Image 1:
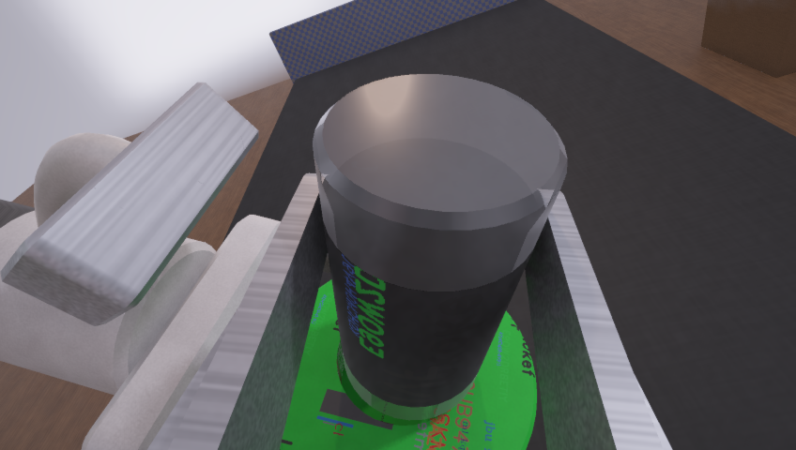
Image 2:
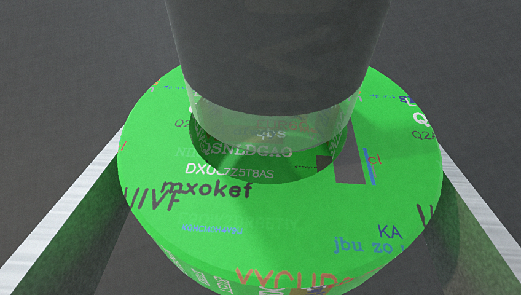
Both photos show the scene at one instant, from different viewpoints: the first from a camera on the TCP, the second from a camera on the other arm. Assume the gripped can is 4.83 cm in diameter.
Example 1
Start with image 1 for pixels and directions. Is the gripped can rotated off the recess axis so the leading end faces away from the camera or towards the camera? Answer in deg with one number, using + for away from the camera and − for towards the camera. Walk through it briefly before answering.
Leading end at [410, 351]
50 mm back along its center line: [421, 268]
If it were straight, that would be at [417, 267]
The difference has a component of 0.6 px towards the camera
At about 2.96 px/mm, that's 0.6 / 2.96 = 0.2 mm
Its back end leans asin(0.2 / 50) = 0° that way
Answer: 0
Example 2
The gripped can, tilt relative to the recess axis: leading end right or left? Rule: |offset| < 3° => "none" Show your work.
Leading end at [410, 351]
50 mm back along its center line: [421, 268]
If it were straight, that would be at [417, 267]
The difference has a component of 4.5 px right
At about 3.7 px/mm, that's 4.5 / 3.7 = 1.2 mm
Its back end leans asin(1.2 / 50) = 1° that way, so its leading end points left
Answer: none
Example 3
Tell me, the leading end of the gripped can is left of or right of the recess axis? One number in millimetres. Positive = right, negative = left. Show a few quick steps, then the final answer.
Leading end at [410, 351], recess at [403, 354]
Gap along the axis ≈ 5.5 mm
Pushed straight in, it lands at [410, 357]
Its miss has a component of 7.0 px right
Scale that way ≈ 2.68 px/mm
Offset = 7.0 / 2.68 = 2.6 mm
Answer: 2.6
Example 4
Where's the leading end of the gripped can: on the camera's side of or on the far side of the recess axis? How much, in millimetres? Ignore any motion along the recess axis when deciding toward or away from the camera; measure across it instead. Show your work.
Image 1: leading end at [410, 351], recess at [403, 354]
Image 2: leading end at [271, 98], recess at [267, 117]
Let g be the gap along the axis, d the offset away from image 1's camera, and s the offset to the right in image 1
s ≈ 2.6 mm
In image 1 it looks 1.3 mm out along the axis: 0.43 g + 0.9 d - 0.02 s = 1.3
In image 2 it looks 5.9 mm out along the axis: 0.73 g - 0.09 d + 0.68 s = 5.9
Solving: g = 5.5 mm, d = -1.1 mm
Answer: 1.1 mm to the camera's side
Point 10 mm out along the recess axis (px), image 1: [404, 341]
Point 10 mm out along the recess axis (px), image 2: [268, 92]
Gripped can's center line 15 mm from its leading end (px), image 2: [273, 53]
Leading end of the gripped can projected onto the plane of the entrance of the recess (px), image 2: [270, 112]
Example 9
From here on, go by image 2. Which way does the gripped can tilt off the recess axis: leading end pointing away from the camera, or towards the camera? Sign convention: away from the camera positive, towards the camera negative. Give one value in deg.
-1
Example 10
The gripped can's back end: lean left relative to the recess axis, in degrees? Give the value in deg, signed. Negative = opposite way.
0
